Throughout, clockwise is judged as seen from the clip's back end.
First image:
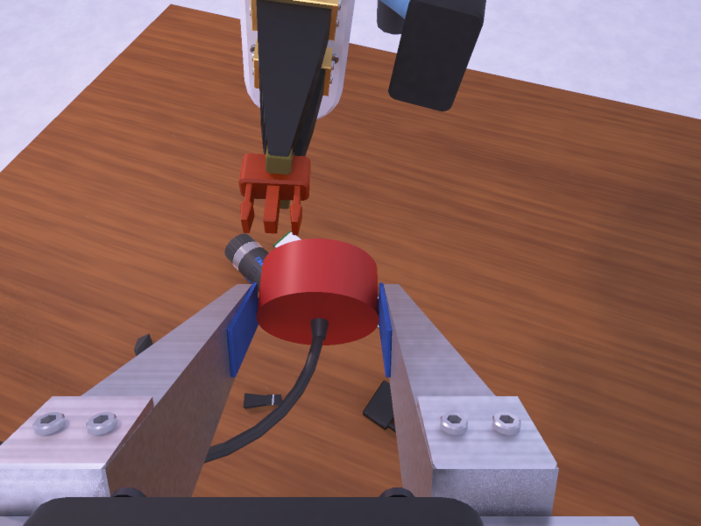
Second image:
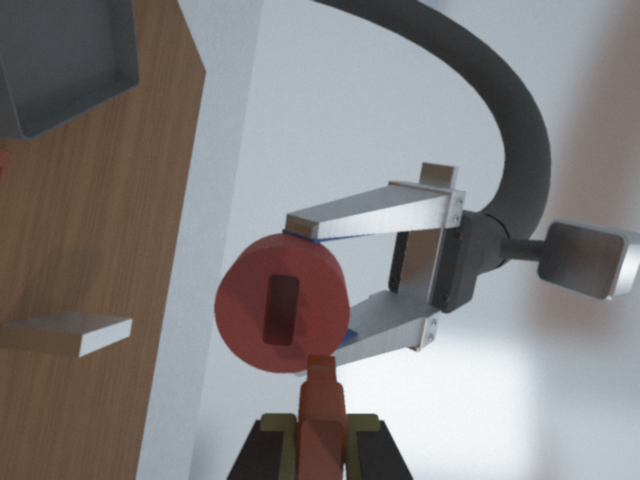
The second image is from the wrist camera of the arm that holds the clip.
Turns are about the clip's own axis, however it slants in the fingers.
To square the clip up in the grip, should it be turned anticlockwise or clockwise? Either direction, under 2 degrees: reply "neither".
Anticlockwise

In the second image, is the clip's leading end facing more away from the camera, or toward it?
Away
